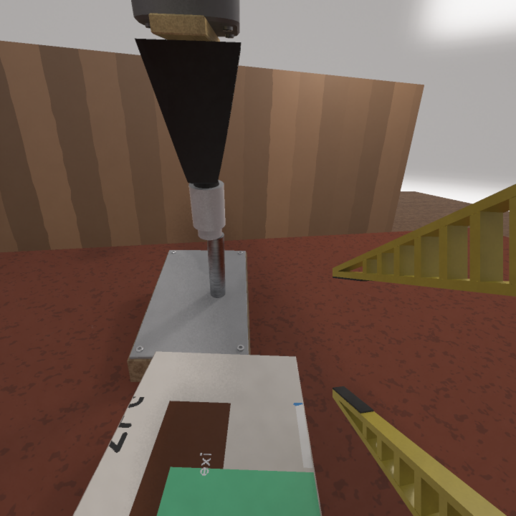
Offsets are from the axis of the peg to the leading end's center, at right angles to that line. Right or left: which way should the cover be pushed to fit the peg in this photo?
It should be pushed to the right.
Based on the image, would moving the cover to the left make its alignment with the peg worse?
Yes
